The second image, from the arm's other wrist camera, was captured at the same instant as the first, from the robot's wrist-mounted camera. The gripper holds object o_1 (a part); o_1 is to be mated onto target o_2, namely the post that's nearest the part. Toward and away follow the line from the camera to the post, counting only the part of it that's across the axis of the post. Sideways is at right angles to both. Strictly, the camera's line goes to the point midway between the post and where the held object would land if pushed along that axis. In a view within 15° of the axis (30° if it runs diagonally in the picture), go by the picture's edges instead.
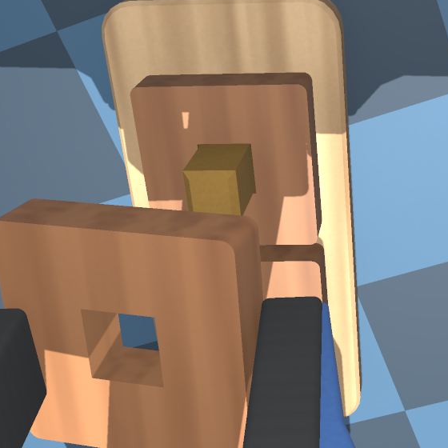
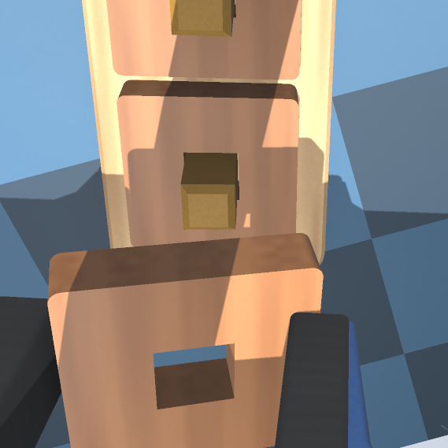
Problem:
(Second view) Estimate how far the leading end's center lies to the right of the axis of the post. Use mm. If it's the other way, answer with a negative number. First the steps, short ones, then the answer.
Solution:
Leading end at (189, 336), post at (208, 210)
Gap along the axis ≈ 41.0 mm
Pushed straight on, it lands at (204, 205)
Its miss has a component of 4.8 px left
Scale that way ≈ 5.17 px/mm
Offset = 4.8 / 5.17 = 0.9 mm
So: -0.9
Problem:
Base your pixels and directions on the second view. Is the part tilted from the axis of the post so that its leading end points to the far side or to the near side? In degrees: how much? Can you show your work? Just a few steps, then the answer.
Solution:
If it were straight, the part would be seen about 39° from end-on
It's seen about 42° from end-on
Its back end leans 42 - 39 = 3° to the far side, so its leading end points to the near side
So: 3° to the near side
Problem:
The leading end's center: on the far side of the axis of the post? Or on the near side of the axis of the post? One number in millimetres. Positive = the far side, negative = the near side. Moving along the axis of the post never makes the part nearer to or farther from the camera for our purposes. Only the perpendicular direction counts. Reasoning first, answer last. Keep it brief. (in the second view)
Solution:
The second view: leading end at (189, 336), post at (208, 210)
The first view: leading end at (152, 318), post at (210, 198)
Let g be the gap along the axis, d the offset away from the second view's camera, and s the offset to the right in the second view
s ≈ -0.9 mm
In the second view it looks 19.6 mm out along the axis: 0.5 g + 0.86 d = 19.6
In the first view it looks 20.1 mm out along the axis: 0.48 g - 0.79 d + 0.38 s = 20.1
Solving: g = 40.9 mm, d = -1.0 mm
So: -1.0
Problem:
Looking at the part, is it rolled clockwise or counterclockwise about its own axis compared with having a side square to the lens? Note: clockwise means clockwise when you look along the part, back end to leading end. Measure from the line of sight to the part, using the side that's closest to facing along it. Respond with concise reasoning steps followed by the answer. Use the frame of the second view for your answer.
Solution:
Across its leading end, its midline runs from (63, 351) to (303, 322)
Square to the camera, that would run from (64, 358) to (304, 315)
So it's rolled about 5° clockwise
So: Clockwise
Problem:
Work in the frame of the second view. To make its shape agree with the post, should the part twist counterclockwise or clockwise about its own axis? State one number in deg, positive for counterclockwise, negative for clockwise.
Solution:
1
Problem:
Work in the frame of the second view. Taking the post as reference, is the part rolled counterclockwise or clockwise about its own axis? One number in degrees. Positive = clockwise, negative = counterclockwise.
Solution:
1
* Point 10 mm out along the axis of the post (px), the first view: (197, 220)
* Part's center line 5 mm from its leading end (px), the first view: (136, 334)
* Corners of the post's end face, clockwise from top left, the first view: (188, 180), (227, 180), (231, 215), (194, 215)
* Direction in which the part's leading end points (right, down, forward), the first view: [0.23, -0.37, 0.90]
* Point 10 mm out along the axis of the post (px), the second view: (205, 237)
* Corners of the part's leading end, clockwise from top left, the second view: (47, 252), (310, 230), (298, 400), (76, 434)
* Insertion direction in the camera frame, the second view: [-0.14, -0.51, 0.85]
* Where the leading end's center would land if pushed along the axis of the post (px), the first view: (215, 203)
